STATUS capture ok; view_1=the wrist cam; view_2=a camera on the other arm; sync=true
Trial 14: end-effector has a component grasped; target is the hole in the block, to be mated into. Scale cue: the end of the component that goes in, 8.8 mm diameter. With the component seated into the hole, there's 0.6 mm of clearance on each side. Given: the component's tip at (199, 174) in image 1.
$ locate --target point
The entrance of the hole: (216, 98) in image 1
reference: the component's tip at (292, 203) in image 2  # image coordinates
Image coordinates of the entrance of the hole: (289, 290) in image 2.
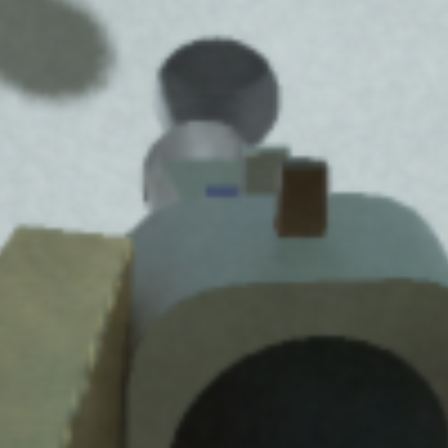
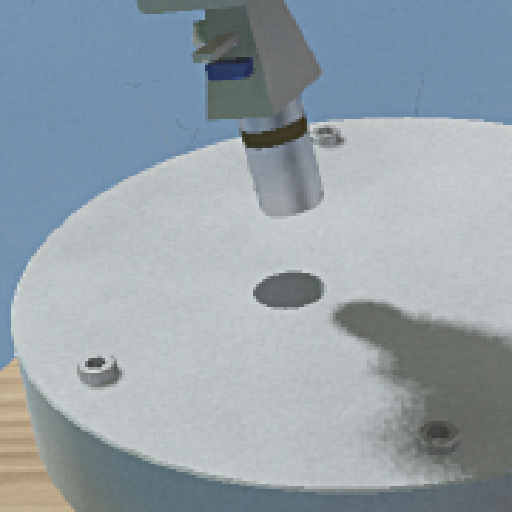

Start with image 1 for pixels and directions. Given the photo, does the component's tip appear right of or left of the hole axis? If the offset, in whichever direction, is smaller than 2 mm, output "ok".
ok

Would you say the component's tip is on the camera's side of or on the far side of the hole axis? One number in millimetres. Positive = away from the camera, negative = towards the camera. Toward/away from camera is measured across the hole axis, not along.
+1.3

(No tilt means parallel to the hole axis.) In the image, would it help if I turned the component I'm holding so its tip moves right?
Yes
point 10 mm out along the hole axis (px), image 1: (214, 144)
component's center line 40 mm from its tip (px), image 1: (302, 443)
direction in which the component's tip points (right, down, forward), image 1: [-0.21, -0.48, 0.85]
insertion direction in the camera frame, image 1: [-0.04, -0.47, 0.88]
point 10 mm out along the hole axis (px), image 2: (283, 226)
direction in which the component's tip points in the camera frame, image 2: [0.21, 0.87, 0.45]
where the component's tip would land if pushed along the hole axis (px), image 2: (300, 286)
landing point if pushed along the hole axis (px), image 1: (203, 113)
